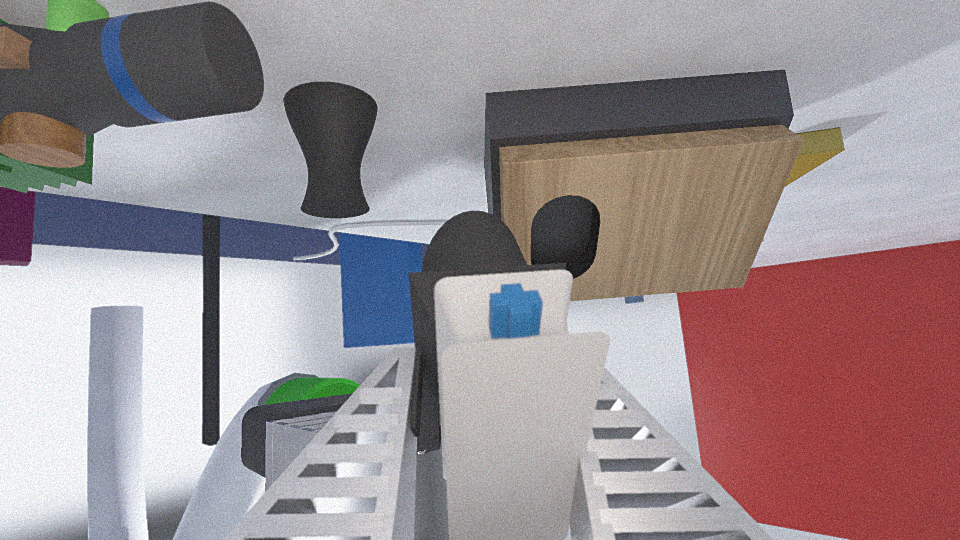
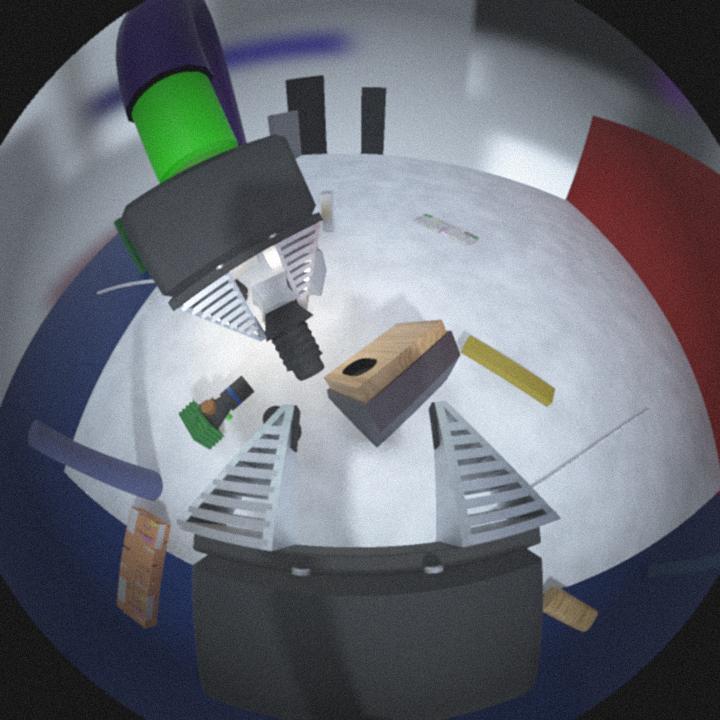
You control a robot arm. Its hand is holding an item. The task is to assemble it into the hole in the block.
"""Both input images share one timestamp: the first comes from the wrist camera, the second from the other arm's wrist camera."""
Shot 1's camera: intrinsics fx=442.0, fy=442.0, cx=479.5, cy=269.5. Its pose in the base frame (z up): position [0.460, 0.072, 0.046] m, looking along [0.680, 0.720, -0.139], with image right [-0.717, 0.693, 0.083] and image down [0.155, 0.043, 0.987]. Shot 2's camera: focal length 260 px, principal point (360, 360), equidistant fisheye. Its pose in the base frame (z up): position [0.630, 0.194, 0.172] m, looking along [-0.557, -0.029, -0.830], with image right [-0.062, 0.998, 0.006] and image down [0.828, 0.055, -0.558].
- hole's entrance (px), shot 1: (564, 241)
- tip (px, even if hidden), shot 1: (468, 264)
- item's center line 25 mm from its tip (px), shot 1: (482, 319)
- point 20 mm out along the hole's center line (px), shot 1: (579, 283)
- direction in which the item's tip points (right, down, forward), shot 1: [-0.15, -0.52, 0.84]
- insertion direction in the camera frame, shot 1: [-0.06, -0.62, 0.78]
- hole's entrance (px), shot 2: (359, 366)
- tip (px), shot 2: (310, 373)
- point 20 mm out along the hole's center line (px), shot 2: (345, 342)
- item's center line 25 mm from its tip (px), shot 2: (292, 339)
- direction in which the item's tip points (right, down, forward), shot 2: [0.44, 0.88, 0.19]
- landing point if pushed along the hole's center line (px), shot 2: (321, 391)
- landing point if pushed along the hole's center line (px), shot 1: (466, 234)
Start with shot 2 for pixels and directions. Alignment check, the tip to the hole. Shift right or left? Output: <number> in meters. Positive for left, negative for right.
-0.0304
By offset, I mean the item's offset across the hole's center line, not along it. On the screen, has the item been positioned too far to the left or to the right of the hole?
It has been positioned too far to the left.
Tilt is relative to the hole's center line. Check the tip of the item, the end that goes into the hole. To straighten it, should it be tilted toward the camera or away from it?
Away from it
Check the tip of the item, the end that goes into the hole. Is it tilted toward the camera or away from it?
Toward the camera
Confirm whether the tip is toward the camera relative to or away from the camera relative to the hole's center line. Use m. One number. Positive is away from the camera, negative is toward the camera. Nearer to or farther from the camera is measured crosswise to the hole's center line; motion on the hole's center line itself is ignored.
-0.0037
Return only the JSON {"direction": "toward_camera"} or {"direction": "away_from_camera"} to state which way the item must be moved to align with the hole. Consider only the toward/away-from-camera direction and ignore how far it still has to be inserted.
{"direction": "away_from_camera"}
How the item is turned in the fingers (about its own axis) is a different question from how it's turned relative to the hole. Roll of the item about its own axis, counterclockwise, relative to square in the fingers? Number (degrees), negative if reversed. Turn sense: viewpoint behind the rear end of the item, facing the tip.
-2
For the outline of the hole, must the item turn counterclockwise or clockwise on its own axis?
counterclockwise
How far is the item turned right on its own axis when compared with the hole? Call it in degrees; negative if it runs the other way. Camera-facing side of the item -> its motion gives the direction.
-5
